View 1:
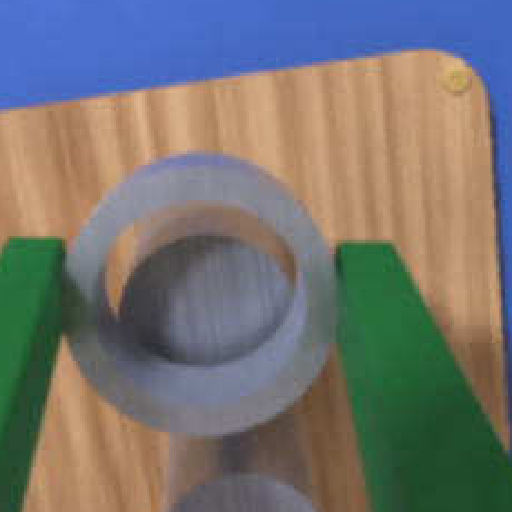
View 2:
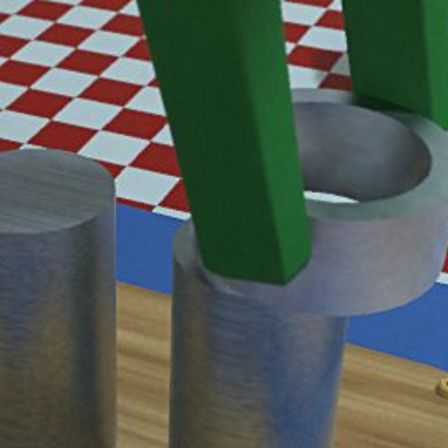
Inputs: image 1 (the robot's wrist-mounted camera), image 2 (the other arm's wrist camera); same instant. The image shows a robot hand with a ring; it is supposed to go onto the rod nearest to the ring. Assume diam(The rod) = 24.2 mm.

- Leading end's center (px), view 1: (200, 277)
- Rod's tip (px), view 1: (207, 320)
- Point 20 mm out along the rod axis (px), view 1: (207, 379)
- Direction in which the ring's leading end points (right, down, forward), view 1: [0.01, -0.23, 0.97]
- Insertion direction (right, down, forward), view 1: [0.00, -0.28, 0.96]
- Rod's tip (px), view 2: (263, 246)
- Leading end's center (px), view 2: (315, 242)
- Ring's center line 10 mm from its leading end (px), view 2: (325, 175)
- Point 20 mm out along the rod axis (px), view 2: (272, 110)
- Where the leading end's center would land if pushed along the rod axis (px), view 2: (313, 259)
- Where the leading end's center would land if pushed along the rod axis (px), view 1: (200, 271)
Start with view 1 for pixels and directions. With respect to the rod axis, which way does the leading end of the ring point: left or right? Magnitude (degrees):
0°
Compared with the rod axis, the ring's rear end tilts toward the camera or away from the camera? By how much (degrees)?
Toward, 3°
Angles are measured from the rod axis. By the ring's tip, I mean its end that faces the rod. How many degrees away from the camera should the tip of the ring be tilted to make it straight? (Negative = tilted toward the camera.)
-3°
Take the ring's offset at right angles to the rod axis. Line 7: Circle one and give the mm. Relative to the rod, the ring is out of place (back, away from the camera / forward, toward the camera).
Forward, toward the camera, 7 mm
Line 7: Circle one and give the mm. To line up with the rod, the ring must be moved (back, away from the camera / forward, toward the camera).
Back, away from the camera, 7 mm
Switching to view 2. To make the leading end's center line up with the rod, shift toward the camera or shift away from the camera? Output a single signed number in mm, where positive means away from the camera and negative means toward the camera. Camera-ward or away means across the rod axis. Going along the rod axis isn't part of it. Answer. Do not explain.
+2
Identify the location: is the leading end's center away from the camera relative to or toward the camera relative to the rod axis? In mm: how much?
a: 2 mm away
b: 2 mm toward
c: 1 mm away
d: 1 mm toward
b
